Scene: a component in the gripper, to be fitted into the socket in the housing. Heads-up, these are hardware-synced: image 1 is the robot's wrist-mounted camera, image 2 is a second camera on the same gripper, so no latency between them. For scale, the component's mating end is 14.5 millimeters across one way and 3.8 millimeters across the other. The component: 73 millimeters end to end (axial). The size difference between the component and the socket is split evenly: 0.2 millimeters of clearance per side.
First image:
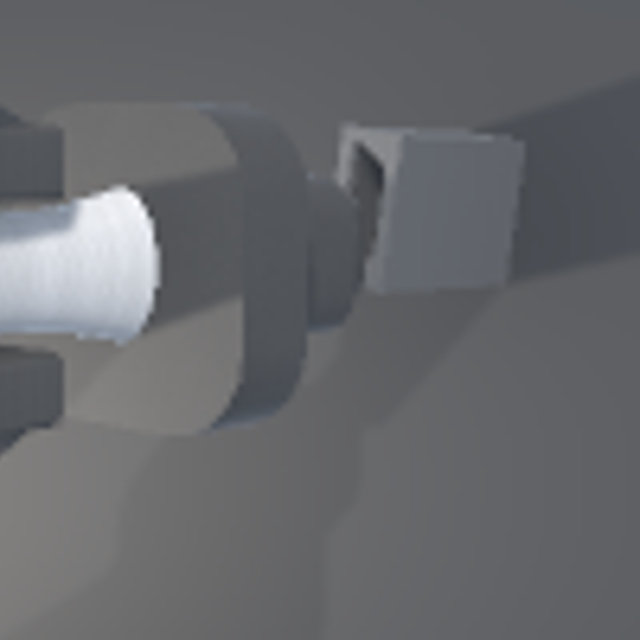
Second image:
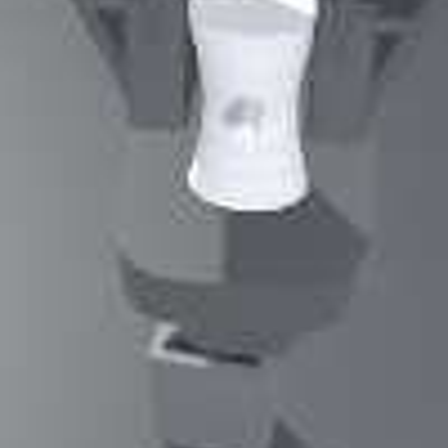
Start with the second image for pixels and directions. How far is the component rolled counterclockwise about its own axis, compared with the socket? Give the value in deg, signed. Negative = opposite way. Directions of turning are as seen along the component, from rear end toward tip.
8
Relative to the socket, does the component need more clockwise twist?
Yes.
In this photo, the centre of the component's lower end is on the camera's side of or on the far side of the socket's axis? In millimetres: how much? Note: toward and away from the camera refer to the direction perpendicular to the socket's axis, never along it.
1.1 mm to the camera's side
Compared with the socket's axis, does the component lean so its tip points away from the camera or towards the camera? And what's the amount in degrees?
0°
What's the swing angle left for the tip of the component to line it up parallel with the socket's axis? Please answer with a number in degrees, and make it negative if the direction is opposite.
-1
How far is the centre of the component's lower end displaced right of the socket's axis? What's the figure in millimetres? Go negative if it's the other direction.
4.8
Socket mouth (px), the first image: (361, 208)
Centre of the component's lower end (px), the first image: (351, 248)
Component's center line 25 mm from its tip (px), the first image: (218, 257)
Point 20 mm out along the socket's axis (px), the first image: (258, 208)
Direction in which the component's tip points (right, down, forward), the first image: [0.72, 0.01, 0.69]
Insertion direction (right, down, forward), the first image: [0.72, 0.03, 0.69]
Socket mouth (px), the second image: (213, 343)
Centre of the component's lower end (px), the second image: (243, 343)
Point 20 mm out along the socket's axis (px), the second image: (210, 272)
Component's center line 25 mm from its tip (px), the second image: (246, 250)
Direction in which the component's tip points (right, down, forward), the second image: [-0.08, 0.72, 0.69]
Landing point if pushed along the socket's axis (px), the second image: (243, 347)
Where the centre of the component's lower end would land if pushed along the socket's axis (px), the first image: (358, 247)
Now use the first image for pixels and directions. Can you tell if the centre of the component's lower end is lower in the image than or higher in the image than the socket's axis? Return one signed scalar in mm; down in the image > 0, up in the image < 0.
4.8
